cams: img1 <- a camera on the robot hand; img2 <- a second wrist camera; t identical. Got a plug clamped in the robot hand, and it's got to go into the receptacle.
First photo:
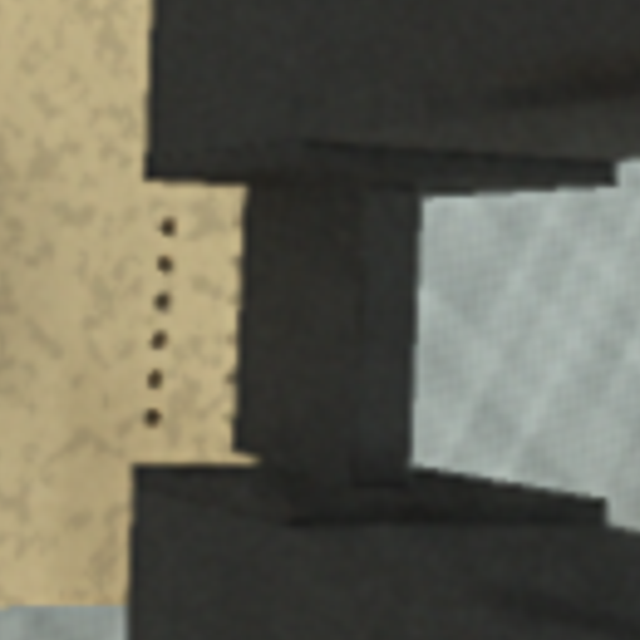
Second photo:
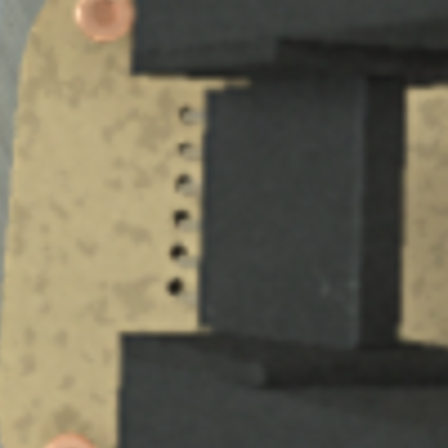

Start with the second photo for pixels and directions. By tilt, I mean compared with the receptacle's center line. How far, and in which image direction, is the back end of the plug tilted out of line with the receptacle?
20° to the right

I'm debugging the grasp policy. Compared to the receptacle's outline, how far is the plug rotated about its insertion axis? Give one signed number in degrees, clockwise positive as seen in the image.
-2°

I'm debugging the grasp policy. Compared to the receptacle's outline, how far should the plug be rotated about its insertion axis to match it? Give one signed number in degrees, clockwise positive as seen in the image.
2°

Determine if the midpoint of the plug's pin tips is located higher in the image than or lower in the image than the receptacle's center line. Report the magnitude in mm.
0.6 mm lower

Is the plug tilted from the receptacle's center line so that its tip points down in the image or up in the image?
up

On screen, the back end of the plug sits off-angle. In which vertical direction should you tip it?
Up

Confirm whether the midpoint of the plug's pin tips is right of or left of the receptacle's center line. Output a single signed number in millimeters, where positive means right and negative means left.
-0.7

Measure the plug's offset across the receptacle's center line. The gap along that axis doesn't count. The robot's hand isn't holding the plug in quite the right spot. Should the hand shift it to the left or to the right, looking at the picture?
It should shift it to the right.
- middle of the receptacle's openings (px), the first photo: [161, 322]
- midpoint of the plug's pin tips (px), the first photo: [234, 319]
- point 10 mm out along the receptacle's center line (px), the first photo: [253, 332]
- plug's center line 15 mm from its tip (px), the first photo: [314, 328]
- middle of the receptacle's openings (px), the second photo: [183, 200]
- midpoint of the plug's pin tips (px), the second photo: [185, 207]
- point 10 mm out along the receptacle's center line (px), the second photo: [199, 198]
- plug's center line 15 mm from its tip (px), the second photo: [287, 210]
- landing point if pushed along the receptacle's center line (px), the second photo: [174, 209]
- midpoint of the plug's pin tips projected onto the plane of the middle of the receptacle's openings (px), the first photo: [169, 313]

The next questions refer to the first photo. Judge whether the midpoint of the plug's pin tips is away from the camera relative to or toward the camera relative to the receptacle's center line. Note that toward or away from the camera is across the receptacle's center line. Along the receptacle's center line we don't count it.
away
